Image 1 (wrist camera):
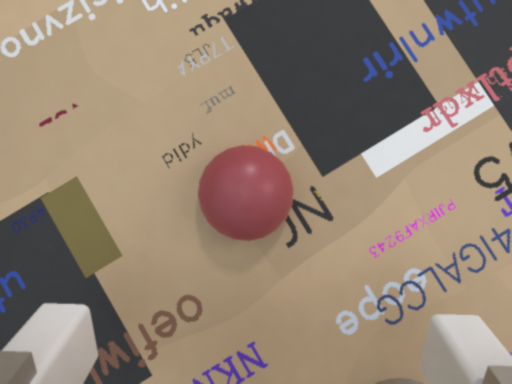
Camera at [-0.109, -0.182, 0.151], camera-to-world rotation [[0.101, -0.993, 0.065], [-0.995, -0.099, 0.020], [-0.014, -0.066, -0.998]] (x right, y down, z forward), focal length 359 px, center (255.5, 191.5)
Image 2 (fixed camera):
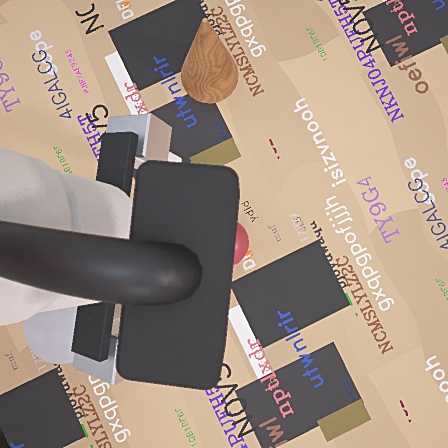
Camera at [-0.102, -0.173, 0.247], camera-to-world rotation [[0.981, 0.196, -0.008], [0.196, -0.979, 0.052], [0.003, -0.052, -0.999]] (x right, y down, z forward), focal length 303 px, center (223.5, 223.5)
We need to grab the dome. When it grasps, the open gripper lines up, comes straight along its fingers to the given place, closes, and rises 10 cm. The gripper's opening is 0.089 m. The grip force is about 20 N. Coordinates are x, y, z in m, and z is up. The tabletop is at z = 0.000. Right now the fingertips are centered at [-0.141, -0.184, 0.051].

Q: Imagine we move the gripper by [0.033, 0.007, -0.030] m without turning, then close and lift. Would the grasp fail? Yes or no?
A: Yes

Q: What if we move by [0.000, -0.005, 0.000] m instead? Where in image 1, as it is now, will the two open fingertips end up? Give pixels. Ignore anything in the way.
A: [114, 332] and [441, 341]
